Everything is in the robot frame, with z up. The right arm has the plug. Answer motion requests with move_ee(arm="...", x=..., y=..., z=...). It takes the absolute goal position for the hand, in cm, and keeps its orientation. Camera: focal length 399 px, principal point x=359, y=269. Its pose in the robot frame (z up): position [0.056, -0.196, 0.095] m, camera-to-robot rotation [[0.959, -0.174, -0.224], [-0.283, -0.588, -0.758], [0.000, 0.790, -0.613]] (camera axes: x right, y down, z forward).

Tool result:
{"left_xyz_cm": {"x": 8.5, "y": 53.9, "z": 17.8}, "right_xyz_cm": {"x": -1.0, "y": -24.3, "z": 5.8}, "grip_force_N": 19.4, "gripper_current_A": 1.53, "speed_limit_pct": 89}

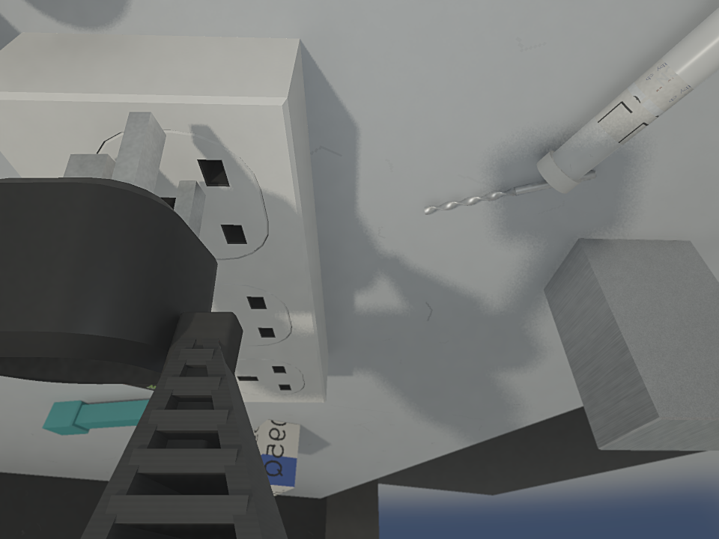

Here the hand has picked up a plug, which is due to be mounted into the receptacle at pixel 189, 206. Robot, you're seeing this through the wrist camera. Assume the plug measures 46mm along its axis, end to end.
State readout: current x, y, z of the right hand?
{"x": -1.0, "y": -24.3, "z": 5.8}

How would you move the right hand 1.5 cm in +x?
move_ee(arm="right", x=0.5, y=-24.3, z=5.8)

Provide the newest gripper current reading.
1.53 A

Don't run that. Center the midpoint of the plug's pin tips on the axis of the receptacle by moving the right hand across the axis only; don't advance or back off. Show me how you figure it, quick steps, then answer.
Now at {"x": -1.0, "y": -24.3, "z": 5.8}
Move by {"x": -0.1, "y": -2.0, "z": 0.0}
x: -1.0 - 0.1 = -1.1
y: -24.3 - 2.0 = -26.3
z: 5.8 + 0.0 = 5.8
=> move_ee(arm="right", x=-1.1, y=-26.3, z=5.8)
